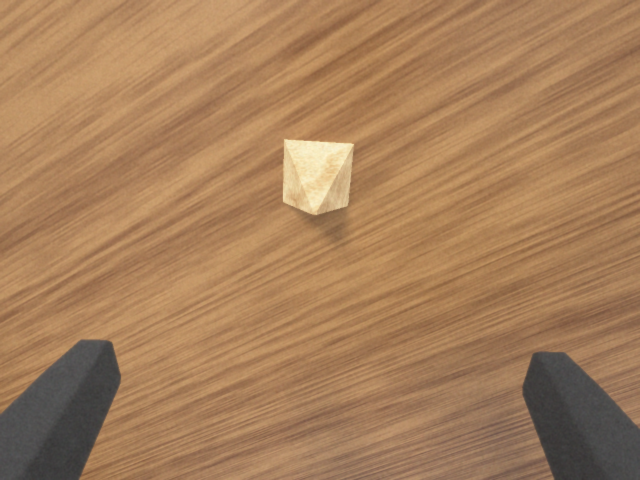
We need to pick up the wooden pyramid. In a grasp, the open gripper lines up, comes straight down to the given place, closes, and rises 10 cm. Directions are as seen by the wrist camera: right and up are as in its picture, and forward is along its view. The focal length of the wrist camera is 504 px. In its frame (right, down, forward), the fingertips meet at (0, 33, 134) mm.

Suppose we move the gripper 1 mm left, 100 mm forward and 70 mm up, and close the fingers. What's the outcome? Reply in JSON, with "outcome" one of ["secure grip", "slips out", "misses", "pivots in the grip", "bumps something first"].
{"outcome": "misses"}

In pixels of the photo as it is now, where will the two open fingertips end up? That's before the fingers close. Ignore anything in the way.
(201, 158) and (435, 163)

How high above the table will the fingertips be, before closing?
25 mm
